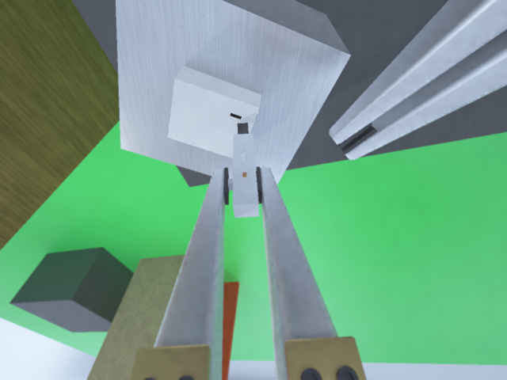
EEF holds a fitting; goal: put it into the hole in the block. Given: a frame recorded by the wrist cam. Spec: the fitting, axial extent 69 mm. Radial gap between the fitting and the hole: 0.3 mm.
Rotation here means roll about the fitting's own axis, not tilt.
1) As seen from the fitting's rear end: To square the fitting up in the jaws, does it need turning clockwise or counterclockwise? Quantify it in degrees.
clockwise, 2.2 degrees
